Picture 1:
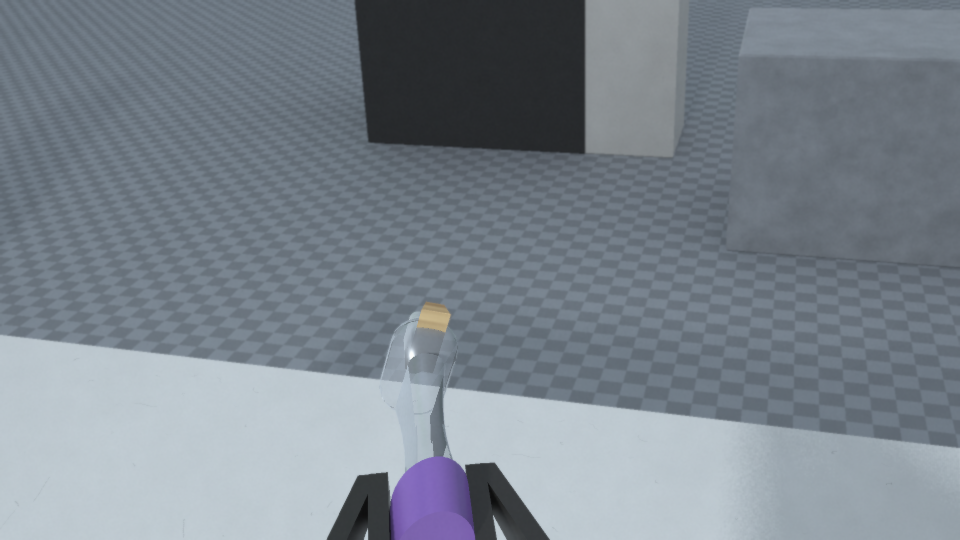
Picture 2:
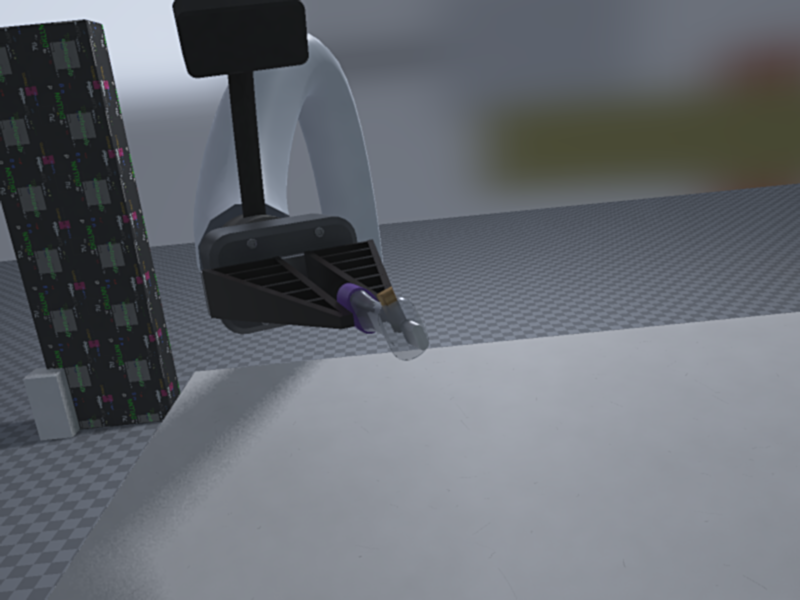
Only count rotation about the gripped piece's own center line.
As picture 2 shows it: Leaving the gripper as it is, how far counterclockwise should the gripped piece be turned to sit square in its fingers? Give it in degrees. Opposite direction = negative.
-17
